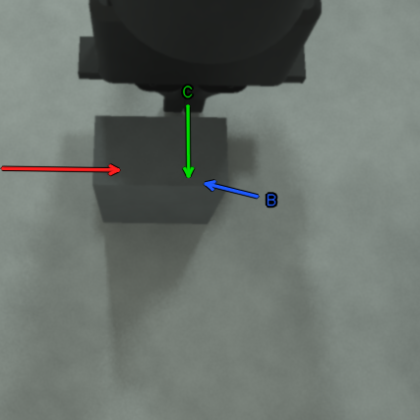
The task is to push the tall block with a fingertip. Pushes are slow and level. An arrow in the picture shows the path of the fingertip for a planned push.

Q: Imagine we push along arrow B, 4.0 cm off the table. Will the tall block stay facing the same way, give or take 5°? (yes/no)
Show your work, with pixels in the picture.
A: The push goes from (257, 196) to (206, 183).
In the picture, it goes mostly left.
The center of mass is at (157, 176). Projected to the push's height, it's at (158, 172).
The push's line passes through the center of mass.
Pushing left, through the center of mass, slides it with almost no turn.
Answer: yes
